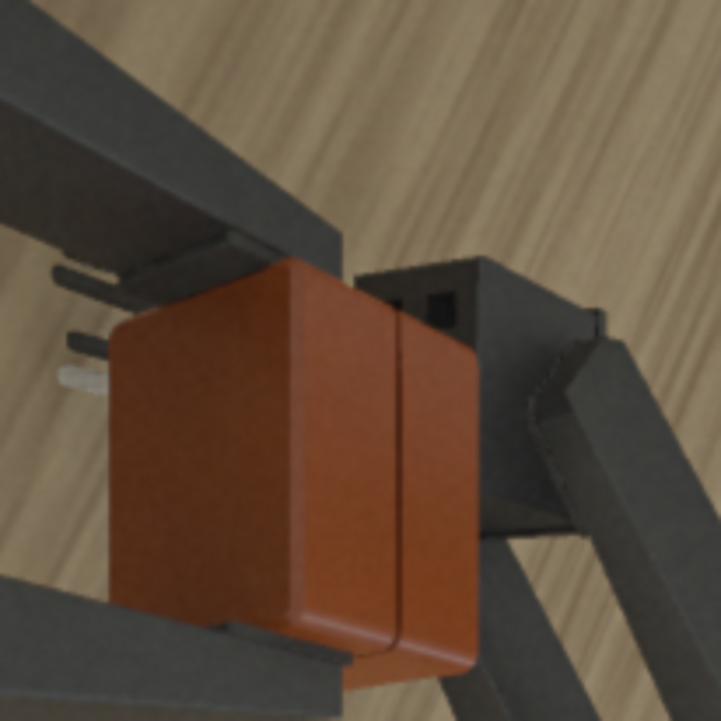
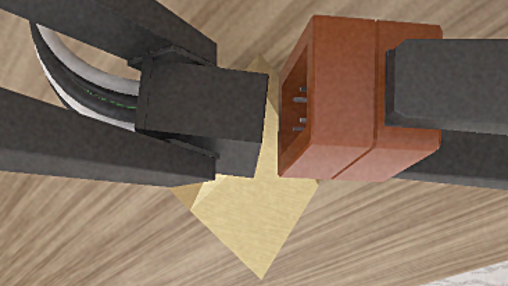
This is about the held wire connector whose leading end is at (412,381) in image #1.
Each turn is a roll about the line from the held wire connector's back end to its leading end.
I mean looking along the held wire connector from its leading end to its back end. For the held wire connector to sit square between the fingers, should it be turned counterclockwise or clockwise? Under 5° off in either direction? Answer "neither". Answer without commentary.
Counterclockwise

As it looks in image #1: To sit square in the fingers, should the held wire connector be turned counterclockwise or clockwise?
Counterclockwise

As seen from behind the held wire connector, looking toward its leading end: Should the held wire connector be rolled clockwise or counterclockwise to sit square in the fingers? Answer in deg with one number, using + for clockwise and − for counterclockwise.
6
